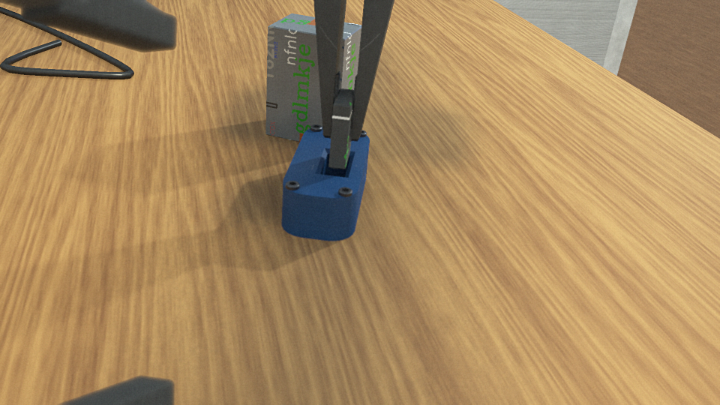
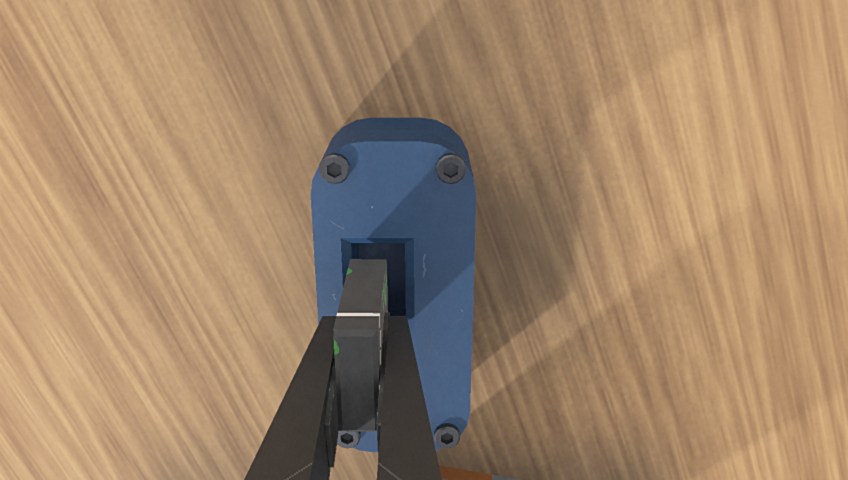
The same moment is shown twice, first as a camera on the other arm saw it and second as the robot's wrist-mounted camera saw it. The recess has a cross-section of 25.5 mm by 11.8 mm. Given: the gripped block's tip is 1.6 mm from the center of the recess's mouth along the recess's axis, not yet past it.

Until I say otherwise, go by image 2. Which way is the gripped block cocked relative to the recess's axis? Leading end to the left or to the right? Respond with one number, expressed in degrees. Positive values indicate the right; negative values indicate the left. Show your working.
Leading end at (370, 302)
30 mm back along its center line: (358, 376)
If it were straight, that would be at (359, 376)
The difference has a component of 0.6 px to the left
At about 5.47 px/mm, that's 0.6 / 5.47 = 0.1 mm
Its rear end leans asin(0.1 / 30) = 0° that way
=> 0
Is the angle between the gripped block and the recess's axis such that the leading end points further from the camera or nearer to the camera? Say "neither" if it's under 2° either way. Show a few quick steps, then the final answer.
Leading end at (370, 302)
30 mm back along its center line: (358, 376)
If it were straight, that would be at (359, 376)
The difference has a component of 0.2 px further from the camera
At about 4.68 px/mm, that's 0.2 / 4.68 = 0.0 mm
Its rear end leans asin(0.0 / 30) = 0° that way
=> neither
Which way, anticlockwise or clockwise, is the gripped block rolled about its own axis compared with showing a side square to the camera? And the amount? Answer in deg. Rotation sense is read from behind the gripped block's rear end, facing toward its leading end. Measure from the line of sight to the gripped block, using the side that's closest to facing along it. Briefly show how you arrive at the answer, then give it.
Across its leading end, its midline runs from (356, 302) to (383, 302)
Square to the camera, that would run from (356, 300) to (383, 304)
So it's rolled about 10° anticlockwise
=> 10° anticlockwise
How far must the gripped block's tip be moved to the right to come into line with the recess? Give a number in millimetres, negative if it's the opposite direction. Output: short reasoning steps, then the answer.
Leading end at (370, 302), recess at (378, 299)
Gap along the axis ≈ 1.6 mm
Pushed straight in, it lands at (370, 298)
Its miss has a component of 8.2 px to the left
Scale that way ≈ 4.49 px/mm
Offset = 8.2 / 4.49 = 1.8 mm
=> +1.8
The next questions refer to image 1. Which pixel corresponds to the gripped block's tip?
(339, 159)
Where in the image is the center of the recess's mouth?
(335, 162)
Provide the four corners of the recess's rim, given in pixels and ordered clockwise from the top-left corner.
(327, 150), (350, 152), (344, 175), (319, 172)
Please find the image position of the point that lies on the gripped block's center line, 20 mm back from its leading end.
(342, 121)
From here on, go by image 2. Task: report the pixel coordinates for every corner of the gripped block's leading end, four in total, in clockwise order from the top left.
(355, 261), (382, 261), (384, 341), (358, 341)
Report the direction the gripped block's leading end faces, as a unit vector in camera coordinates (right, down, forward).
[0.00, -0.37, 0.93]
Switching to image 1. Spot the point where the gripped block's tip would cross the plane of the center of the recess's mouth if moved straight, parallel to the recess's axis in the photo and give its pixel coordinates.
(339, 162)
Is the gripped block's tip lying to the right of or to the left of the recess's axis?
Right
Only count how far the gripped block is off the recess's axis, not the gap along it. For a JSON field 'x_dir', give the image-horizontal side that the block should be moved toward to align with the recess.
left
